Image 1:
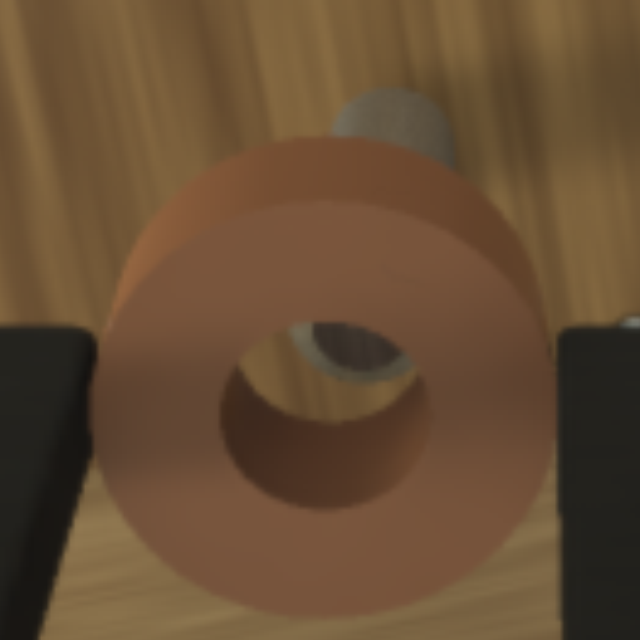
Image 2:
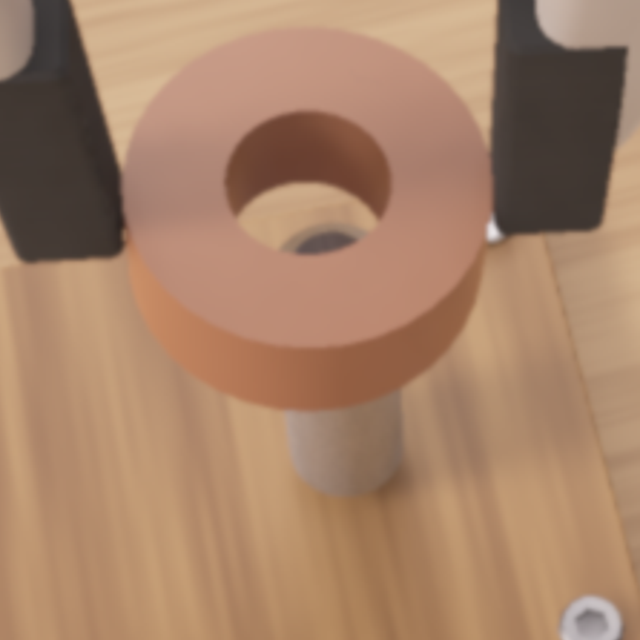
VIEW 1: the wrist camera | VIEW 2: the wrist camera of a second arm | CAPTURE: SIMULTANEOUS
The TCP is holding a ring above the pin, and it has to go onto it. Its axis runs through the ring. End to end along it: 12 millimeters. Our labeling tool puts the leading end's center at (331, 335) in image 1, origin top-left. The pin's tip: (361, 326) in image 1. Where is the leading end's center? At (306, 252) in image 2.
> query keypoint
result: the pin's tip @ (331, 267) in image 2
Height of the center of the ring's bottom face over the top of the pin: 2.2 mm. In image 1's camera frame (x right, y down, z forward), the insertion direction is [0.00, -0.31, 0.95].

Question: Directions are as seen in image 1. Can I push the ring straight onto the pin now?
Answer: Not yet. Swing the ring's tail end 3° left, pivoting on its leading end. Shift the ring 2.0 mm right. Then slide it straight on.
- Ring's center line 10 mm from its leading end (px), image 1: (326, 403)
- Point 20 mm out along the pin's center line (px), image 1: (337, 469)
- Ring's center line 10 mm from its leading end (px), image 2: (308, 193)
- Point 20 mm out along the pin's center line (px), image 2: (320, 146)
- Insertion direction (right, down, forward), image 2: [0.01, 0.50, 0.86]
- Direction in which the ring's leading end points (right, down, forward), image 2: [-0.05, 0.50, 0.86]
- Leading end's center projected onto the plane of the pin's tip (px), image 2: (307, 264)
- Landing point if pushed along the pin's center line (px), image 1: (333, 321)
